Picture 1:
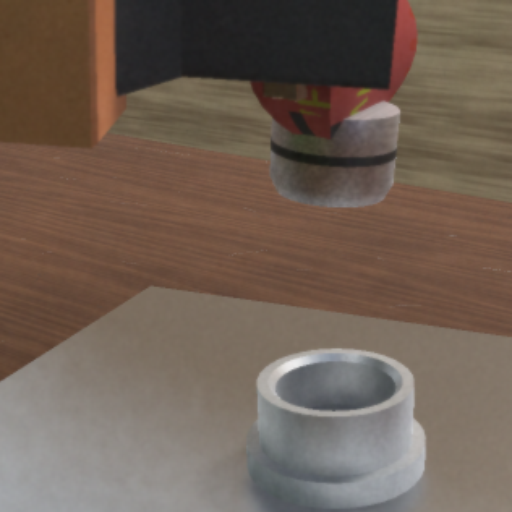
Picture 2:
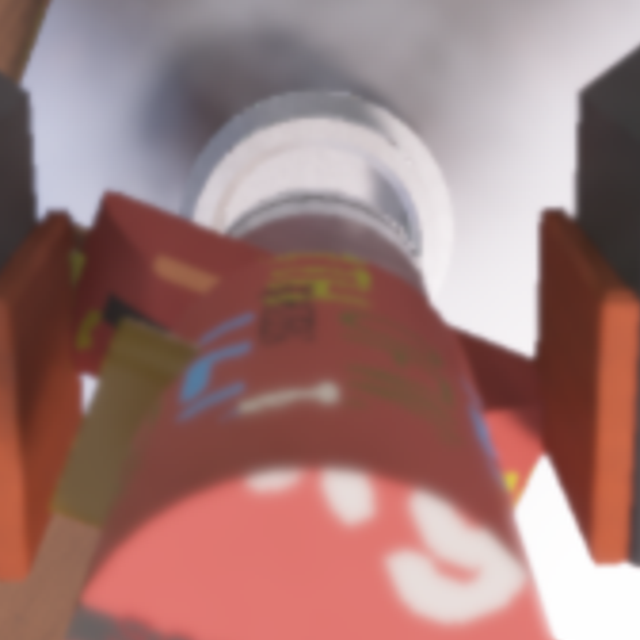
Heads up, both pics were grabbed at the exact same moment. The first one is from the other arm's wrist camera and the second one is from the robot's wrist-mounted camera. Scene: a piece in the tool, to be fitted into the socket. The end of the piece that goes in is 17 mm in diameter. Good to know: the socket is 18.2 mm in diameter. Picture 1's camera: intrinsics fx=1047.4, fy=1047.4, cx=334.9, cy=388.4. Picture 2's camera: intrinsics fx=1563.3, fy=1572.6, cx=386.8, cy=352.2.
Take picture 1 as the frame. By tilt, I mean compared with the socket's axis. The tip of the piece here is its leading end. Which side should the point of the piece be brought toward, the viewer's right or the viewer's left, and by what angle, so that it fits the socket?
The viewer's right, 4°
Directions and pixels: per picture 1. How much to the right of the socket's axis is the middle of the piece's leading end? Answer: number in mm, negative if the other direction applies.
-0.5
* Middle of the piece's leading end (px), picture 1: (330, 191)
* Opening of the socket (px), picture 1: (335, 380)
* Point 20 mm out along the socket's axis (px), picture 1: (334, 253)
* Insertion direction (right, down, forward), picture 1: [0.01, 0.90, 0.44]
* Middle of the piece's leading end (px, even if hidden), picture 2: (313, 293)
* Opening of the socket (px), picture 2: (316, 245)
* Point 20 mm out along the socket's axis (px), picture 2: (317, 280)
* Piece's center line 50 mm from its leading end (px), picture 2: (312, 559)
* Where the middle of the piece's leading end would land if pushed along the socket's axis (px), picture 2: (313, 240)
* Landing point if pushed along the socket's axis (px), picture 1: (332, 381)
